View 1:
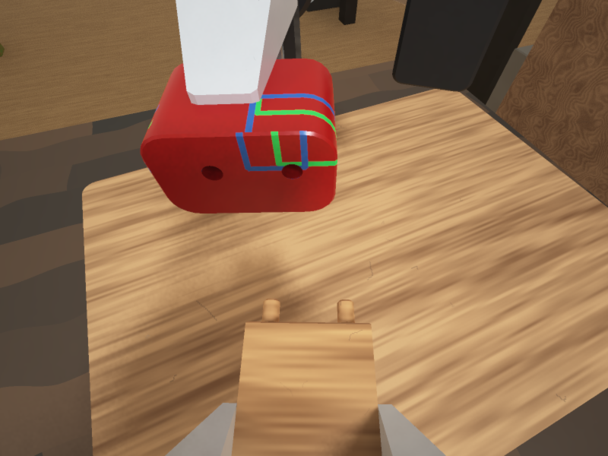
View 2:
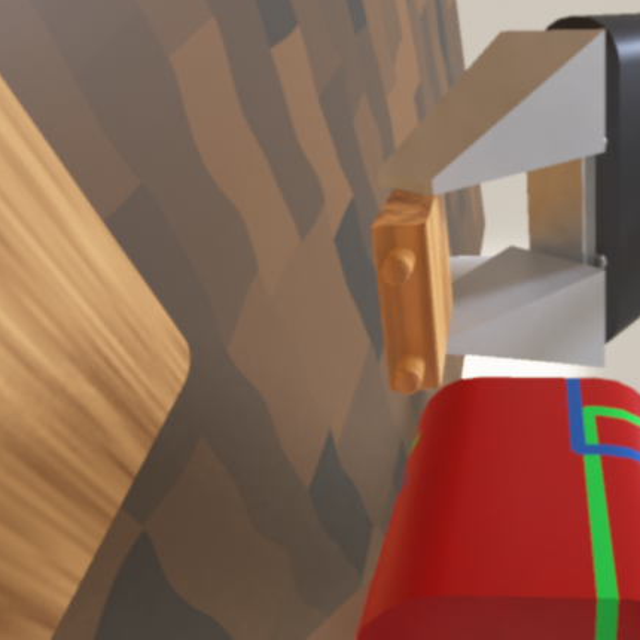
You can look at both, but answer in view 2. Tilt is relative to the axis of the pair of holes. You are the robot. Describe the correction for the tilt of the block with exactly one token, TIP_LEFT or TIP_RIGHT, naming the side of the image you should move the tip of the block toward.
TIP_LEFT
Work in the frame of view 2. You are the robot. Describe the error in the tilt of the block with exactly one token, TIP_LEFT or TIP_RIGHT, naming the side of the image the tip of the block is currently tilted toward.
TIP_RIGHT
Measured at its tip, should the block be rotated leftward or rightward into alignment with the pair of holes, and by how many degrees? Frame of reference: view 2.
Leftward, 4°
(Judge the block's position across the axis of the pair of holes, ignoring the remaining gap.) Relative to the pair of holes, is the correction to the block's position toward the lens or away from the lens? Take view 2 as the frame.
Away from the lens
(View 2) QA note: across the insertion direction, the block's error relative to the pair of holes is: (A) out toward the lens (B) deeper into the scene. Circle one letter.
A
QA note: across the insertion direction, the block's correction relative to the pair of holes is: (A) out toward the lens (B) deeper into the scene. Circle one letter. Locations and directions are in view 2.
B
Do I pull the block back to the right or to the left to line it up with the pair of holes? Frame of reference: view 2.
right
